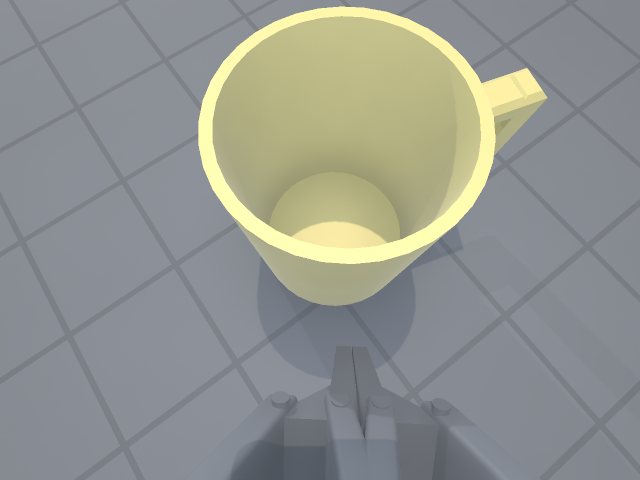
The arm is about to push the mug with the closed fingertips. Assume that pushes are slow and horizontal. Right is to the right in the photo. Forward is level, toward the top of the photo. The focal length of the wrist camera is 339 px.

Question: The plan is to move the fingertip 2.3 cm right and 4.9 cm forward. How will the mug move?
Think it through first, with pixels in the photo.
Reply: The push goes from (350, 374) to (404, 239).
In the photo, it goes mostly up.
The center of mass is at (351, 197).
The push's line passes right of the center of mass.
Pushing up, right of the center of mass, turns it counterclockwise.
Answer: It slides, and turns counterclockwise by about 25° (seen from above).

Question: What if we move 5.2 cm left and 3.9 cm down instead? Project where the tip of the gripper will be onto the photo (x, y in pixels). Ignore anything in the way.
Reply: (230, 365)

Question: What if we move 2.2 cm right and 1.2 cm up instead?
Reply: (423, 377)
